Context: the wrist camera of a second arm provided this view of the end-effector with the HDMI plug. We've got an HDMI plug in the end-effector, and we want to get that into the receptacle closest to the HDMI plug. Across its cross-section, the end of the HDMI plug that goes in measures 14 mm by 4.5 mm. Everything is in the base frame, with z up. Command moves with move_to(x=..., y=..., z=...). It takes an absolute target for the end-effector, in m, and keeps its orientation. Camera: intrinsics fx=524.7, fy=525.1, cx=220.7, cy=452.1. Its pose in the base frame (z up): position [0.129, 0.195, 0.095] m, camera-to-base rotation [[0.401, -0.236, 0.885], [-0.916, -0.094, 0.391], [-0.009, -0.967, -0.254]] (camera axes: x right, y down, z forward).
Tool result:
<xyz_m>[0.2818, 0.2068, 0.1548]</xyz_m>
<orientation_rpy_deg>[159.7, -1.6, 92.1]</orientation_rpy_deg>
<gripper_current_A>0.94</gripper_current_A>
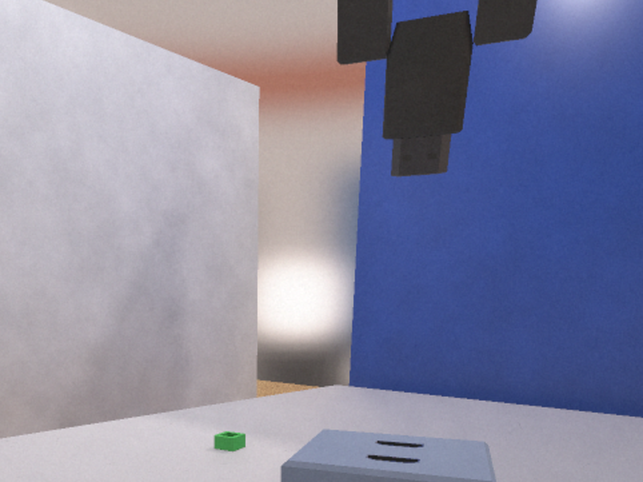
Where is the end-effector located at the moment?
[0.2818, 0.2068, 0.1548]
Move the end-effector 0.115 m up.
move_to(x=0.2818, y=0.2068, z=0.2698)
